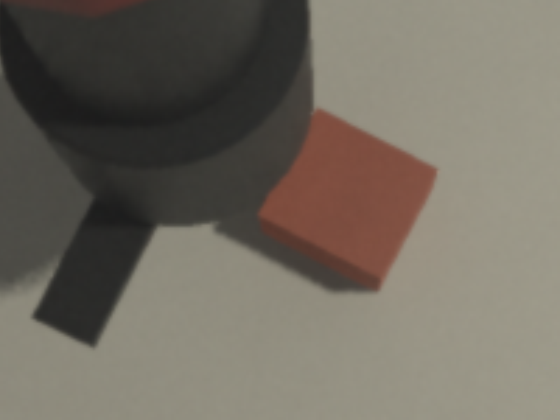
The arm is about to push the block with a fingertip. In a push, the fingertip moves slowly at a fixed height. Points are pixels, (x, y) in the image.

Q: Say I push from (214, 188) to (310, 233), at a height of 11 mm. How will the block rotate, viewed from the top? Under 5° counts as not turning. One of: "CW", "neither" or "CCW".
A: CCW

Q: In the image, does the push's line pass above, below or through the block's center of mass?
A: Below it

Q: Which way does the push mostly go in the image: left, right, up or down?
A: right
